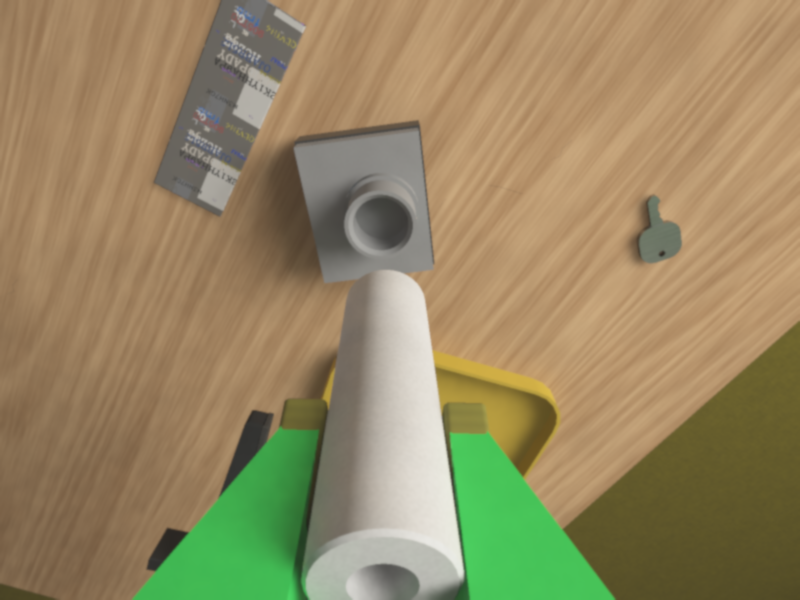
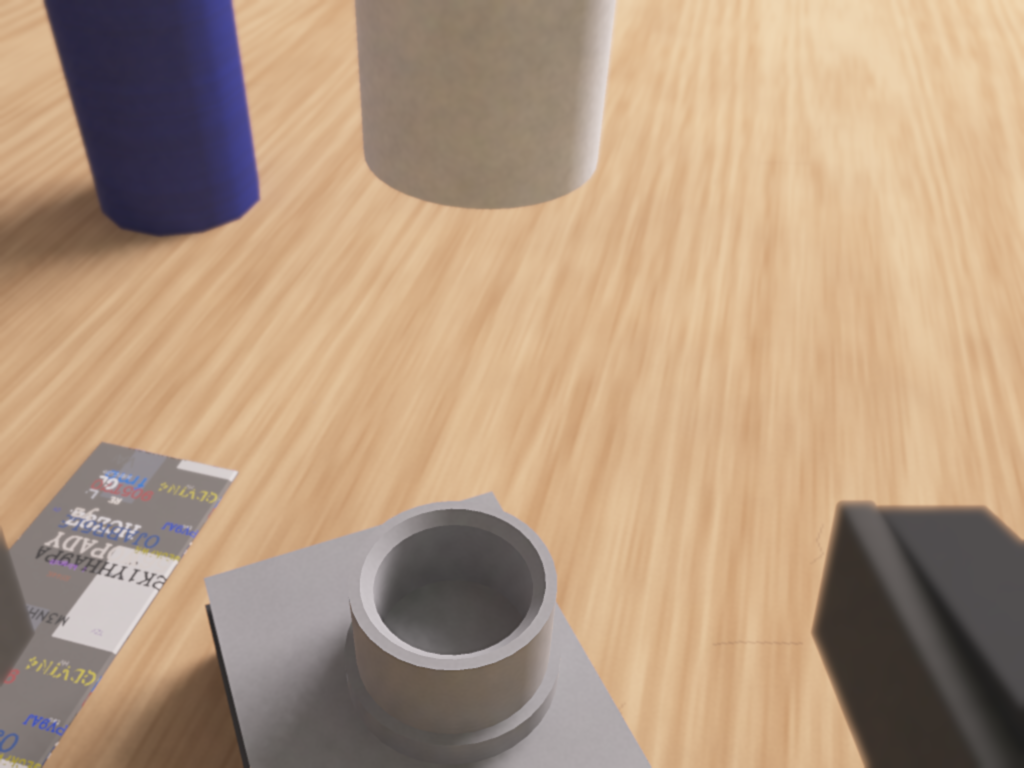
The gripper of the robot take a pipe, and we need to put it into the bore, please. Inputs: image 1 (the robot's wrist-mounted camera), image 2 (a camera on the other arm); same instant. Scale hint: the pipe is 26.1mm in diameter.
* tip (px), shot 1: [385, 305]
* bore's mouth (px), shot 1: [380, 226]
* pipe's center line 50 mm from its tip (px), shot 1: [384, 408]
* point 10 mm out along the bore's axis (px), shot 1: [380, 233]
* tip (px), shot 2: [481, 150]
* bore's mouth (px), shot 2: [453, 578]
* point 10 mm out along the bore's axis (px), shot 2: [453, 538]
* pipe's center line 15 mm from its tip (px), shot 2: [485, 14]
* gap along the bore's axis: 75.6 mm
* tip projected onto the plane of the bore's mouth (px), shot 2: [473, 575]
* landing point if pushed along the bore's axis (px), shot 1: [387, 226]
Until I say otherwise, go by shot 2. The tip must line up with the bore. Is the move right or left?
left
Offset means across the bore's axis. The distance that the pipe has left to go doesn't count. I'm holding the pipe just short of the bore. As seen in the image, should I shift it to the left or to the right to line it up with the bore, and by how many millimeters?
To the left, 3.2 mm
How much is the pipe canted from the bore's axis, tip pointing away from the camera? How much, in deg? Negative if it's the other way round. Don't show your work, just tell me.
-0.3
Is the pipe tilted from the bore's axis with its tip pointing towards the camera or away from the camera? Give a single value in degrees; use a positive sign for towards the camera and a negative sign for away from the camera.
0.3
